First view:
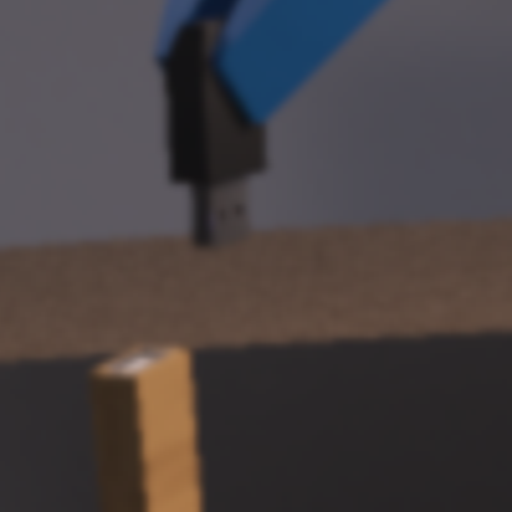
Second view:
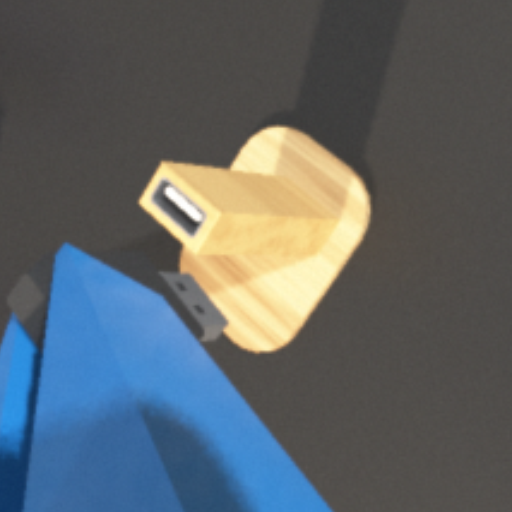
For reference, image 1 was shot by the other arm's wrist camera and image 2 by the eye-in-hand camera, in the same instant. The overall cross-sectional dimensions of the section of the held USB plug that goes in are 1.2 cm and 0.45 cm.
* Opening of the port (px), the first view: (139, 360)
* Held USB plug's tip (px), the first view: (221, 242)
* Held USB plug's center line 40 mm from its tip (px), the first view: (213, 21)
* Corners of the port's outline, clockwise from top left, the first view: (107, 369), (145, 350), (169, 352), (132, 371)
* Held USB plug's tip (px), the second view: (202, 305)
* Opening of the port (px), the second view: (177, 207)
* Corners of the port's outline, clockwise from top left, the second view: (163, 178), (205, 215), (192, 236), (151, 199)
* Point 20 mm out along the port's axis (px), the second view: (112, 202)
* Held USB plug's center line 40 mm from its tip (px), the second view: (37, 317)
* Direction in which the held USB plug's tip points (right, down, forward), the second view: [0.67, 0.00, 0.74]
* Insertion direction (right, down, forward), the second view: [0.65, 0.01, 0.76]
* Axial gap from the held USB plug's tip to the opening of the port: 16.1 mm
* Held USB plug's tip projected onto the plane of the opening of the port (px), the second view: (252, 303)
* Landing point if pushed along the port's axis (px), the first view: (227, 327)
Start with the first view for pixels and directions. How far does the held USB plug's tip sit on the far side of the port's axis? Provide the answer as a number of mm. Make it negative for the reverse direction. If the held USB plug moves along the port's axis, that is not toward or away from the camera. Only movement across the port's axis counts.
18.8
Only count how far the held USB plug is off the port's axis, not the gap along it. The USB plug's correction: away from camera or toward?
Toward the camera.
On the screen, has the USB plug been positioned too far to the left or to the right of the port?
It has been positioned too far to the right.
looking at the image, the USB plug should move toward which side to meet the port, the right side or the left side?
the left side
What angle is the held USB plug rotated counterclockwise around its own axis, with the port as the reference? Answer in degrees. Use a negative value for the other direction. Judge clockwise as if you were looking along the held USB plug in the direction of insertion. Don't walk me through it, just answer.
-8
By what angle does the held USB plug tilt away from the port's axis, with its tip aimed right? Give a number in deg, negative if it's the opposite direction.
-1
